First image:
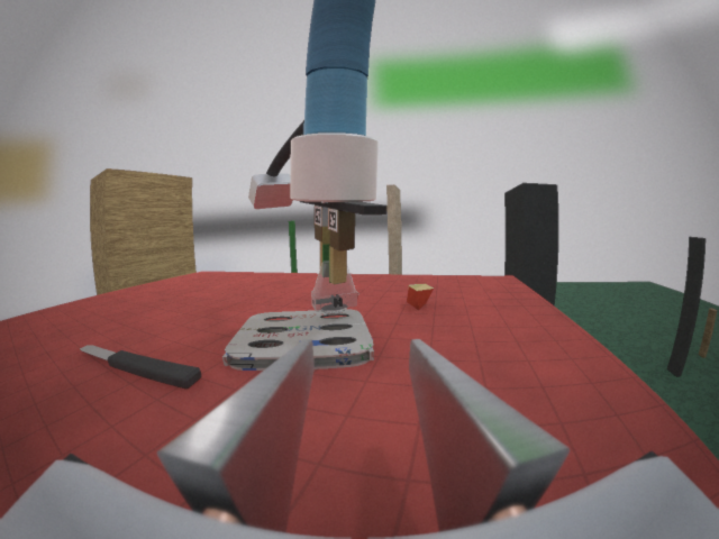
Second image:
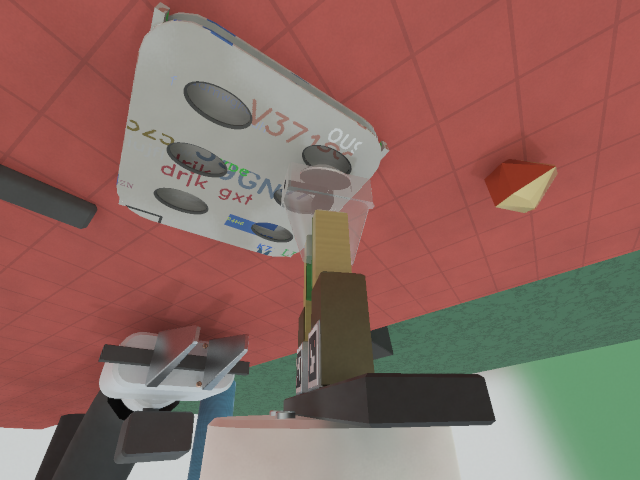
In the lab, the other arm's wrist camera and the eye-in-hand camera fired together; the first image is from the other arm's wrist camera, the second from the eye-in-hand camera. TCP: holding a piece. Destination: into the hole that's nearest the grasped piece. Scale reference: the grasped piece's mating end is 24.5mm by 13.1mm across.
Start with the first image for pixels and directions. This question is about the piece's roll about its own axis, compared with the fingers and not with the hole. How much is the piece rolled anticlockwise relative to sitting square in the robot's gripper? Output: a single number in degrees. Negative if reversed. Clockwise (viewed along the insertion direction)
-7

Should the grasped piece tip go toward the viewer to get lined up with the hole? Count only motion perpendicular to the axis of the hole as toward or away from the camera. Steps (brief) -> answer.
The first image: leading end at (334,313), hole at (334,316)
The second image: leading end at (325,169), hole at (327,162)
Let g be the gap along the axis, d the offset away from the first image's camera, and s the offset to the right in the first image
s ≈ 0.0 mm
In the first image it looks 2.3 mm out along the axis: 0.95 g + 0.3 d = 2.3
In the second image it looks 3.0 mm out along the axis: 0.59 g - 0.59 d + 0.54 s = 3.0
Solving: g = 3.1 mm, d = -2.0 mm
Answer: No

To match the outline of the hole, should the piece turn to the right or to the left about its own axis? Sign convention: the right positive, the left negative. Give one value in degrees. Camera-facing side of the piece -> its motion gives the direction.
-16

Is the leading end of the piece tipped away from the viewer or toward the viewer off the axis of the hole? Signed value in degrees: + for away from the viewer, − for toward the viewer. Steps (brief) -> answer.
If it were straight, the piece would be seen about 73° from end-on
It's seen about 64° from end-on
Its tail end leans 73 - 64 = 9° toward the viewer, so its leading end points away from the viewer
Answer: 9
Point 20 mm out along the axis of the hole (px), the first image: (333,294)
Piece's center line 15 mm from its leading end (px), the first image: (334,298)
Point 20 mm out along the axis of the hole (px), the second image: (331,190)
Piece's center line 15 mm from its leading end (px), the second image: (326,194)
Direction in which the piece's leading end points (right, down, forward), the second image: [-0.01, -0.87, 0.50]
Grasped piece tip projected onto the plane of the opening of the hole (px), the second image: (325,165)
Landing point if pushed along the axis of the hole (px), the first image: (334,316)
